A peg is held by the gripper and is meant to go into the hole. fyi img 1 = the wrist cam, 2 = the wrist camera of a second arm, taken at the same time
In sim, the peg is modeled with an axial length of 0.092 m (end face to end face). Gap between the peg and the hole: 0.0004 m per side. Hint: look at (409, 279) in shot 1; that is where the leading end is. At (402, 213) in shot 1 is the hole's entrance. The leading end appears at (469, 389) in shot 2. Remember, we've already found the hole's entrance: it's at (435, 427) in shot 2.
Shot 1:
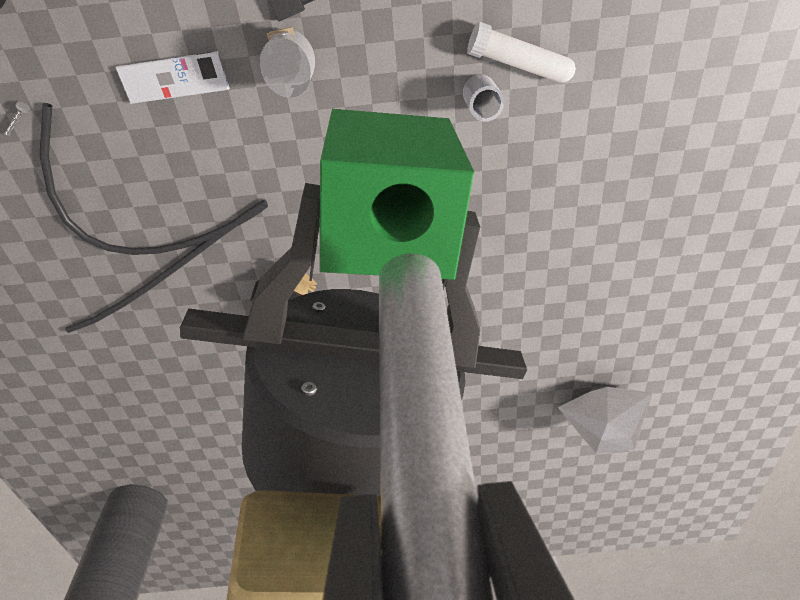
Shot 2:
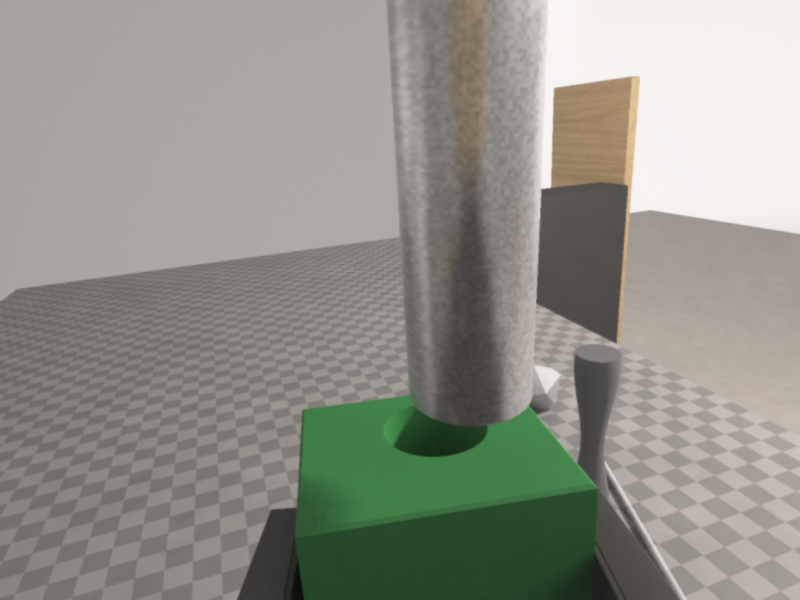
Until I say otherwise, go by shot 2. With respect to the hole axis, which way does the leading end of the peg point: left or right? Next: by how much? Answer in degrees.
1 deg left
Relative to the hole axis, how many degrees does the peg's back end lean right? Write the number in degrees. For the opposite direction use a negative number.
1
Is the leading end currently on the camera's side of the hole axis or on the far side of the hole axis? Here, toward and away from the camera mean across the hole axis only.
camera's side
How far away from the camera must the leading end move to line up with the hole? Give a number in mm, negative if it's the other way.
12.0
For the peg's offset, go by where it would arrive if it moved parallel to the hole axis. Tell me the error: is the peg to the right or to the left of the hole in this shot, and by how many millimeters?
To the right, 5.4 millimeters
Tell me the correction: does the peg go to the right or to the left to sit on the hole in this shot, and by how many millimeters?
To the left, 5.4 millimeters
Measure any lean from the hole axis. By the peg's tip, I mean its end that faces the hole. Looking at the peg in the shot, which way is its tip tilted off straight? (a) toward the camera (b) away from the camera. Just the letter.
b
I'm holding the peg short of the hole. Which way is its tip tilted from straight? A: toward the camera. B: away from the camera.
B
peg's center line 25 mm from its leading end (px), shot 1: (415, 345)
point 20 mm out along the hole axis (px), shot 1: (406, 249)
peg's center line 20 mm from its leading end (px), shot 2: (468, 247)
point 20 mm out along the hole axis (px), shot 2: (428, 312)
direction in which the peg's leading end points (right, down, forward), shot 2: [0.06, 0.93, 0.37]
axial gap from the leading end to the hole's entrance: 12.6 mm
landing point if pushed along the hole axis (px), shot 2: (472, 469)
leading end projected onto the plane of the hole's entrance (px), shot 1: (406, 255)
